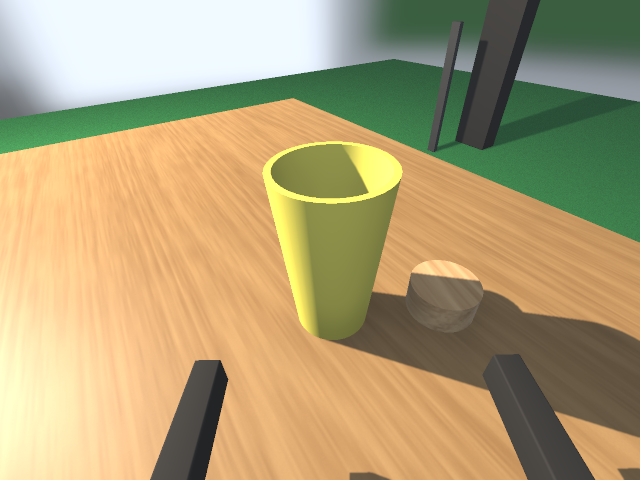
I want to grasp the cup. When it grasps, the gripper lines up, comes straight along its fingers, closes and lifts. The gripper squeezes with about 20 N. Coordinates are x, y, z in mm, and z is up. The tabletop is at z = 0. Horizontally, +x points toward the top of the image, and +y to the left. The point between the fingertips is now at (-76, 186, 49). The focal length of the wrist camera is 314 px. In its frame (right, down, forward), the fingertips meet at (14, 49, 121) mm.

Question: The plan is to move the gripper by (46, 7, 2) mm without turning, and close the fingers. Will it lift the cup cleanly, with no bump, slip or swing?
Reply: No

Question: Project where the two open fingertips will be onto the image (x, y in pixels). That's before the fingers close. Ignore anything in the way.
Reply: (232, 281) and (436, 277)

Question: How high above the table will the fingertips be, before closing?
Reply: 51 mm

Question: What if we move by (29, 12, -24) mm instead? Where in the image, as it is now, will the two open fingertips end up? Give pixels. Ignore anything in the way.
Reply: (224, 341) and (425, 337)

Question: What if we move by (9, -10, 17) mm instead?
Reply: (247, 323) and (518, 317)
